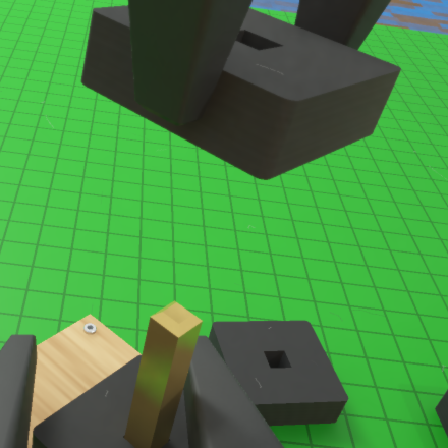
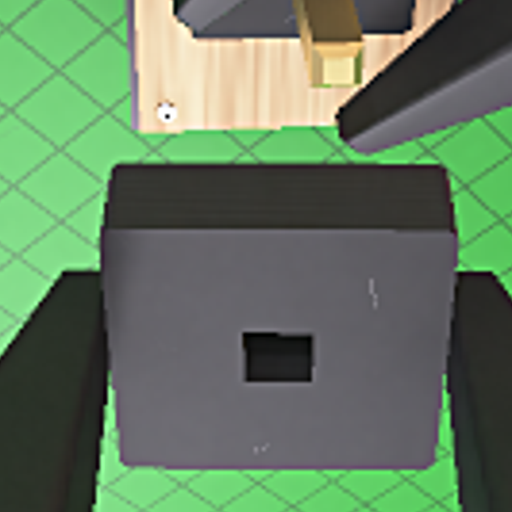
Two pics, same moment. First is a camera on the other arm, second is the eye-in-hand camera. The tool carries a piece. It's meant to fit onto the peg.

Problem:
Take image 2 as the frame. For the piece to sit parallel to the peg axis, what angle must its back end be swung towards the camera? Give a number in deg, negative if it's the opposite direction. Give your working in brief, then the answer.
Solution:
Leading end at (278, 287)
10 mm back along its center line: (278, 341)
If it were straight, that would be at (286, 341)
The difference has a component of 1.0 px closer to the camera
At about 5.74 px/mm, that's 1.0 / 5.74 = 0.2 mm
Its back end leans asin(0.2 / 10) = 1° that way, so its leading end points farther from the camera
=> -1

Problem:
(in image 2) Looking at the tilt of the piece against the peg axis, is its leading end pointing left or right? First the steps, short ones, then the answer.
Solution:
Leading end at (278, 287)
10 mm back along its center line: (278, 341)
If it were straight, that would be at (286, 341)
The difference has a component of 8.2 px left
At about 8.06 px/mm, that's 8.2 / 8.06 = 1.0 mm
Its back end leans asin(1.0 / 10) = 6° that way, so its leading end points right
=> Right

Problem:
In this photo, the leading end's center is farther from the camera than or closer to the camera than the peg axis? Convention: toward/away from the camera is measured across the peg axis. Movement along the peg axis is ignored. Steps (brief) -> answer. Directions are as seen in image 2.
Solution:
Image 2: leading end at (278, 287), peg at (338, 71)
Image 1: leading end at (230, 108), peg at (177, 312)
Let g be the gap along the axis, d the offset away from image 2's camera, and s the offset to the right in image 2
s ≈ -14.0 mm
In image 2 it looks 25.6 mm out along the axis: 0.56 g + 0.83 d + 0.05 s = 25.6
In image 1 it looks 0.3 mm across the axis (right is positive): -0.94 d - 0.35 s = 0.3
Solving: g = 39.7 mm, d = 4.9 mm
=> Farther
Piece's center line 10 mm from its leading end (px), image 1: (246, 56)
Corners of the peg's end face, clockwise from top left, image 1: (162, 311), (176, 302), (193, 314), (179, 323)
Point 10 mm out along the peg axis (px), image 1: (186, 276)
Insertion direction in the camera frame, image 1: [-0.12, 0.76, 0.64]
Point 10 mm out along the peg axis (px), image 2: (348, 108)
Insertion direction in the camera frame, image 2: [-0.10, -0.59, 0.80]
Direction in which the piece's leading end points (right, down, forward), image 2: [0.00, -0.59, 0.80]
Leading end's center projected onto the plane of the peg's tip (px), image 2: (253, 114)
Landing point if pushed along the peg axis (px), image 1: (189, 270)
